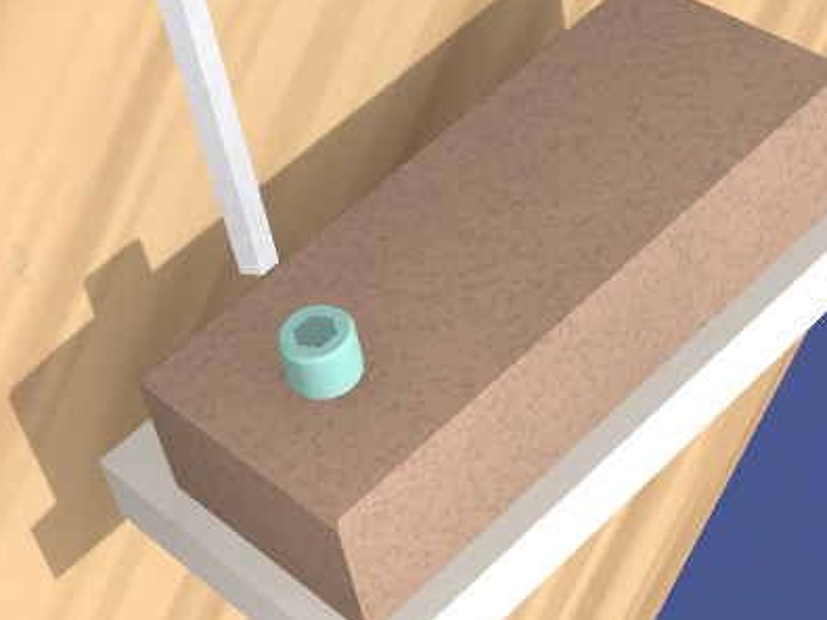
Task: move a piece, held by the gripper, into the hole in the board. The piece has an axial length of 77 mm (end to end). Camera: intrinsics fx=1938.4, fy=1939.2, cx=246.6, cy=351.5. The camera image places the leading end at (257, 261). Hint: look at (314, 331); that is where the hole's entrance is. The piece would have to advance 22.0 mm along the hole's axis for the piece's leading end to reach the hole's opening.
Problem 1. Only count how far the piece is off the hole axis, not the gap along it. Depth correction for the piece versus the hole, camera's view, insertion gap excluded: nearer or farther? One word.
farther
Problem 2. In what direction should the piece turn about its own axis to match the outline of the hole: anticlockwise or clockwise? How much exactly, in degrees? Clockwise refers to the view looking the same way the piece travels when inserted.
0°
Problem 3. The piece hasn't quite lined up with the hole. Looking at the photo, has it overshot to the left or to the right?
It has overshot to the left.
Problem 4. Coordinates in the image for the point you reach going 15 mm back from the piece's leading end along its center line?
(213, 111)
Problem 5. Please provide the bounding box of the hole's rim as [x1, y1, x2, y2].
[293, 315, 336, 347]
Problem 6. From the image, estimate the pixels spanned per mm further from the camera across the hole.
8.4
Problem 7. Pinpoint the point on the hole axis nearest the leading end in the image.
(264, 146)
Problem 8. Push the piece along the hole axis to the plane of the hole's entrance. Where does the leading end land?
(311, 444)
